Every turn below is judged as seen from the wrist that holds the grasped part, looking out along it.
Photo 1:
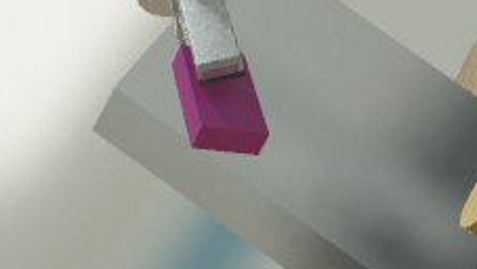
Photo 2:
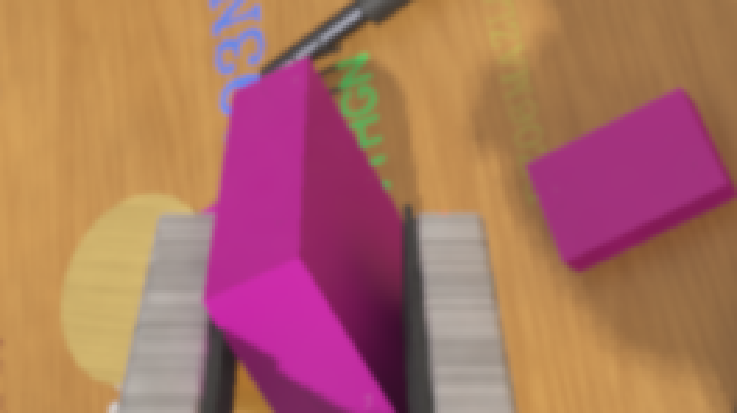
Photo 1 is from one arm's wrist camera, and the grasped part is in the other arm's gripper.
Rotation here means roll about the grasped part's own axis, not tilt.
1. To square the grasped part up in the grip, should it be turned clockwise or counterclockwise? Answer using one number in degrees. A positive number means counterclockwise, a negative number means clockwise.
-28

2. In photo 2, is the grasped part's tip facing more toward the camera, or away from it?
Away
